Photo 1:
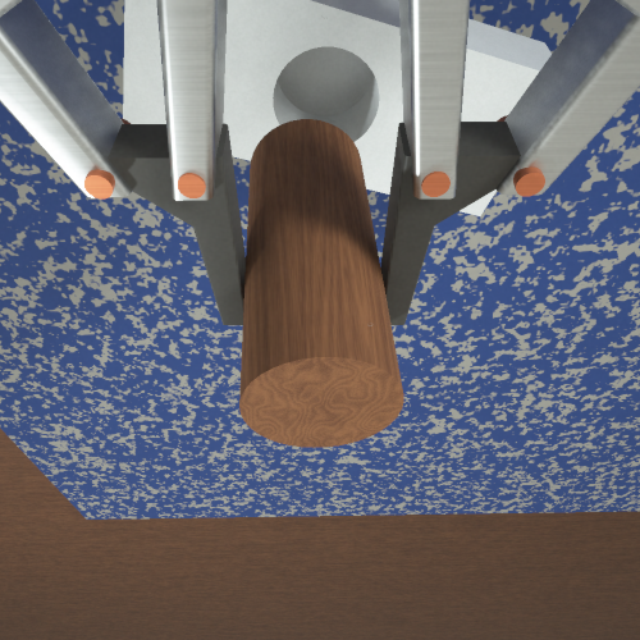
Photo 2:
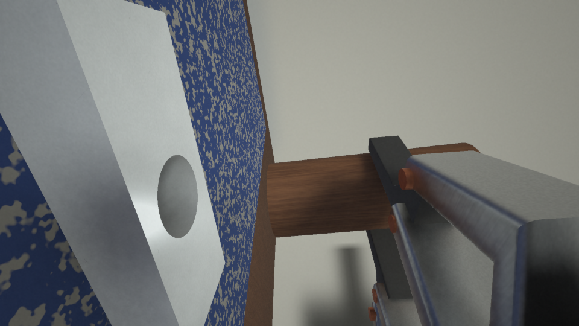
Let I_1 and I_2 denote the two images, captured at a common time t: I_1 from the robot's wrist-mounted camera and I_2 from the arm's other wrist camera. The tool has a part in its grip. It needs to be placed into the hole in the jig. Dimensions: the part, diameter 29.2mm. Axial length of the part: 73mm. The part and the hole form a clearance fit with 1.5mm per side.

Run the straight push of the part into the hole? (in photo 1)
No. Swing the part's tail end 3 deg to the left, pivoting on its tip. Shift the part 5.9 mm to the right. Then push it straight in.
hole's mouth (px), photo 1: (326, 102)
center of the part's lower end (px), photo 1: (305, 171)
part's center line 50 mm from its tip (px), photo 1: (315, 312)
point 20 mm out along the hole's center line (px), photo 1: (327, 137)
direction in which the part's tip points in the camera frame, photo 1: [-0.04, -0.77, 0.63]
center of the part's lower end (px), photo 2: (274, 199)
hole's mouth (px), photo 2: (180, 195)
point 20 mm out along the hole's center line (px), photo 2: (230, 192)
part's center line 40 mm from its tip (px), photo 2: (376, 190)
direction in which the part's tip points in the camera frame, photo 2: [-0.99, 0.11, 0.09]
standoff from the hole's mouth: 36.3 mm
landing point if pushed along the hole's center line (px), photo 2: (185, 205)
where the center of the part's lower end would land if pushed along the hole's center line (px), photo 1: (306, 102)
